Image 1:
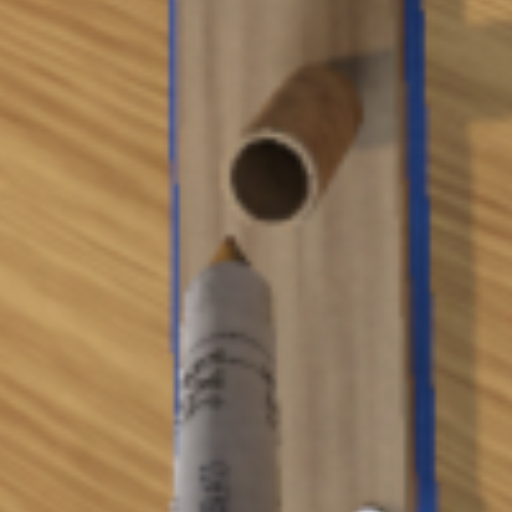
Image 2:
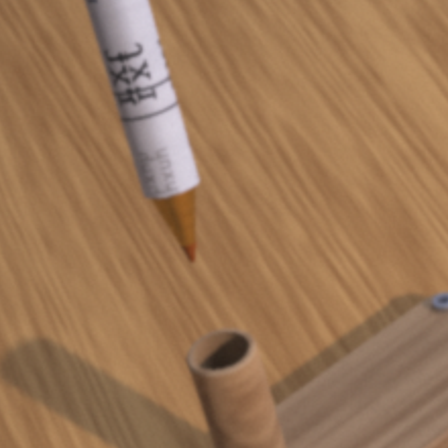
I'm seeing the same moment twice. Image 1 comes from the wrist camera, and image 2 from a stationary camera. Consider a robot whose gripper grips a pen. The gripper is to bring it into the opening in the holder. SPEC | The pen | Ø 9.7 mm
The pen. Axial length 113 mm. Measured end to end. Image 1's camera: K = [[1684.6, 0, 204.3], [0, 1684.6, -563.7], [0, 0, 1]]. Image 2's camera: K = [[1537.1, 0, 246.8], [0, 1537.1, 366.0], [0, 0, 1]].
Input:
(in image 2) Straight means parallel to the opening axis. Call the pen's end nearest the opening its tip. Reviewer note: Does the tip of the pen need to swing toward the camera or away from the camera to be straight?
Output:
The tip needs to swing 16.3° away from the camera.
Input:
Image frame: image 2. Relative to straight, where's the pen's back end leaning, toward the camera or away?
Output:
It's leaning away from the camera.
